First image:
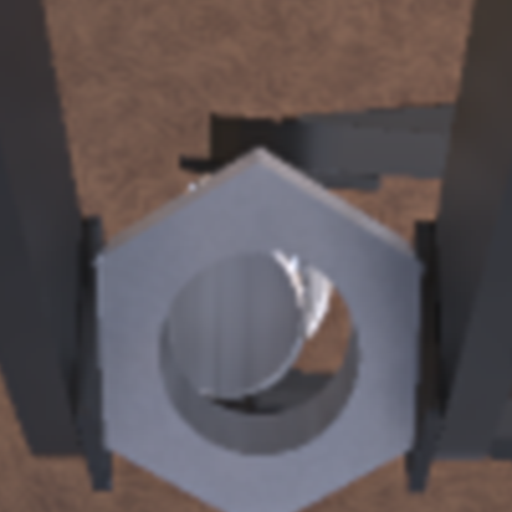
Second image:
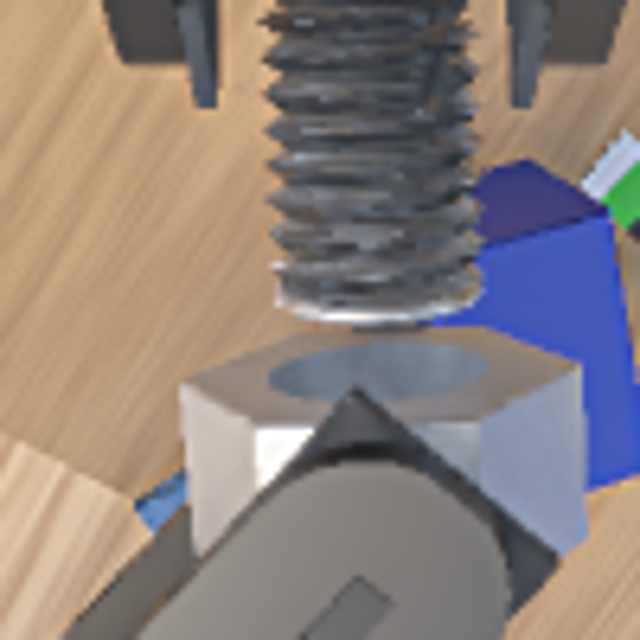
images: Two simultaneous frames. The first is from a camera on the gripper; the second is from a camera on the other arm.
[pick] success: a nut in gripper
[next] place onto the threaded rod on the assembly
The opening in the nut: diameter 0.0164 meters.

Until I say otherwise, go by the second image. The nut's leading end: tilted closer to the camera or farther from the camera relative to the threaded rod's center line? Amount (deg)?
Farther, 2°
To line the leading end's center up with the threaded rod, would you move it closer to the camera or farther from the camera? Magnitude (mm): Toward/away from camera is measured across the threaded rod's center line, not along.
Farther, 3.5 mm
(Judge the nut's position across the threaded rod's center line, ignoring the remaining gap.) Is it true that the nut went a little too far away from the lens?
No
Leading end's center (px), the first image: (259, 324)
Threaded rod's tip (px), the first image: (223, 315)
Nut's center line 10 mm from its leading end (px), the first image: (259, 348)
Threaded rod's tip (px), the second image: (378, 298)
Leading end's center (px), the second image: (378, 370)
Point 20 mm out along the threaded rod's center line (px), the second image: (386, 547)
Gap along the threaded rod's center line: 4.5 mm
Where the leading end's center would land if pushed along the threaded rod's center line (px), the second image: (376, 310)
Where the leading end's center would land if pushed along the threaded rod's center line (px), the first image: (261, 317)
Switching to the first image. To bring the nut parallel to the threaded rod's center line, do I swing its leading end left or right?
Right
